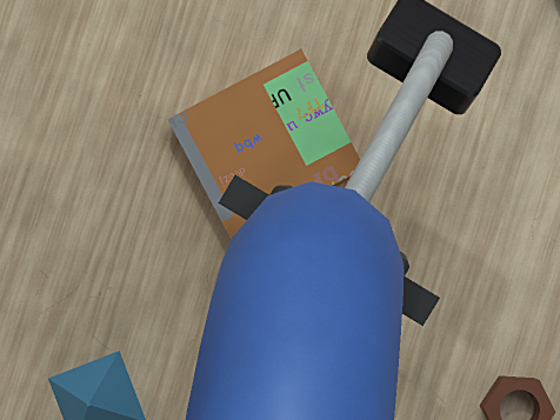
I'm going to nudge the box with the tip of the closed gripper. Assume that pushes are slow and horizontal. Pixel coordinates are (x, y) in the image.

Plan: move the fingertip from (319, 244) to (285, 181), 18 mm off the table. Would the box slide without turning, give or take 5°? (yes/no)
yes
